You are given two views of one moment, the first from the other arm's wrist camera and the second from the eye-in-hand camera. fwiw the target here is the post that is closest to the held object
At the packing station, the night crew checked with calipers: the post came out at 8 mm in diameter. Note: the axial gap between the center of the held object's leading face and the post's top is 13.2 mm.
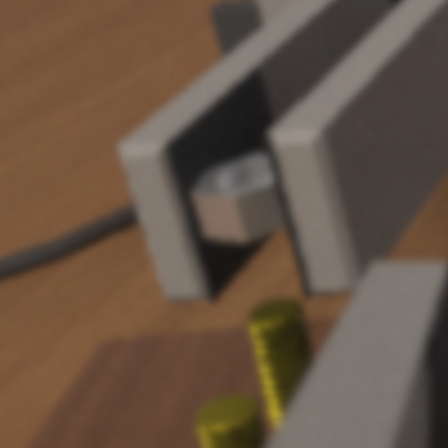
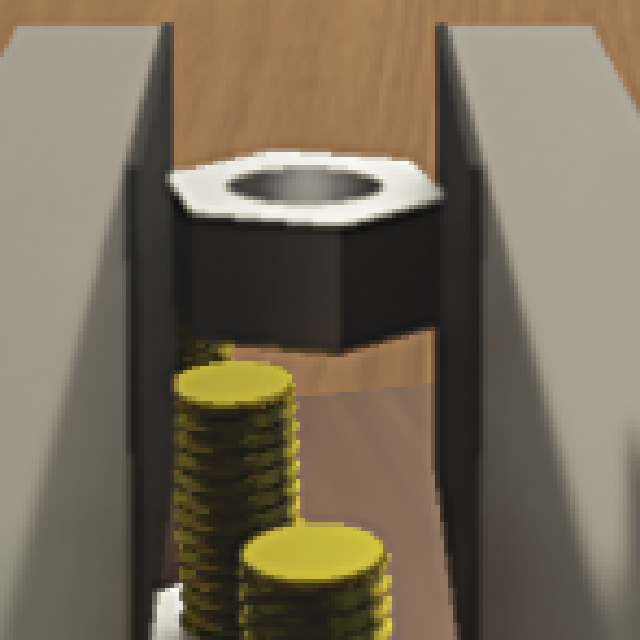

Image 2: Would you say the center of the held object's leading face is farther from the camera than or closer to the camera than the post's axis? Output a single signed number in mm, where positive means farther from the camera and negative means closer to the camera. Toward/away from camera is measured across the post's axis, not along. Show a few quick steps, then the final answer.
Image 2: lower end at [305, 315], post at [313, 550]
Image 1: lower end at [257, 220], post at [274, 309]
Let g be the gap along the axis, d the offset away from image 2's camera, and s the offset to the right in image 2
s ≈ 0.1 mm
In image 2 it looks 11.8 mm out along the axis: 0.92 g + 0.39 d = 11.8
In image 1 it looks 12.3 mm out along the axis: 0.91 g - 0.37 d + 0.19 s = 12.3
Solving: g = 13.2 mm, d = -0.8 mm
Answer: -0.8
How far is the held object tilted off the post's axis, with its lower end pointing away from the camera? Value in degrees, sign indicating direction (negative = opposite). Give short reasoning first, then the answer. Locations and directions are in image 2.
If it were straight, the held object would be seen about 72° from end-on
It's seen about 73° from end-on
Its tail end leans 73 - 72 = 1° farther from the camera, so its lower end points closer to the camera
Answer: -1
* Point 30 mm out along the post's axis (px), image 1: [228, 106]
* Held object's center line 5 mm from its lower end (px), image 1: [248, 187]
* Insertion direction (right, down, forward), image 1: [0.13, 0.91, 0.39]
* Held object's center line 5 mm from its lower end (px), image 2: [305, 219]
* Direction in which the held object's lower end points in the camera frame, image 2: [0.00, 0.99, 0.17]
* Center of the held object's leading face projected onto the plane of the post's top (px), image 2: [314, 558]
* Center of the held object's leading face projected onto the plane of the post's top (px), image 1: [277, 306]
